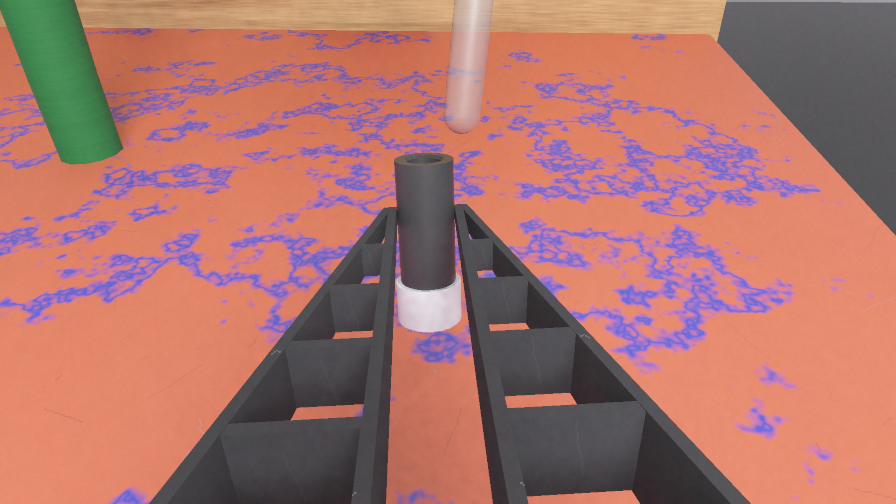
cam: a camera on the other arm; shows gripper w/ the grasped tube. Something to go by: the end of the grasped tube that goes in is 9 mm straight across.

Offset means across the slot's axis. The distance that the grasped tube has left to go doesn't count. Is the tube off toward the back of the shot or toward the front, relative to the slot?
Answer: Toward the front
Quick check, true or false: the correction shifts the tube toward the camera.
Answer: False
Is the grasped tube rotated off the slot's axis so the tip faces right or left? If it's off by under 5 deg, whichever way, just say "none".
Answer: Left
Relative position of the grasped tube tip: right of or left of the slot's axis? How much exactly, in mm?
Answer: 9.8 mm right
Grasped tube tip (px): x=459, y=133
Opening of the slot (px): x=423, y=158
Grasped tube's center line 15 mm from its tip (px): x=466, y=70
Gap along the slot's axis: 10.6 mm
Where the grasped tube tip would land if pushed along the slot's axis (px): x=460, y=175
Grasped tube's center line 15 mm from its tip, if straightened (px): x=458, y=70
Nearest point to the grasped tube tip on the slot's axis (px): x=422, y=121
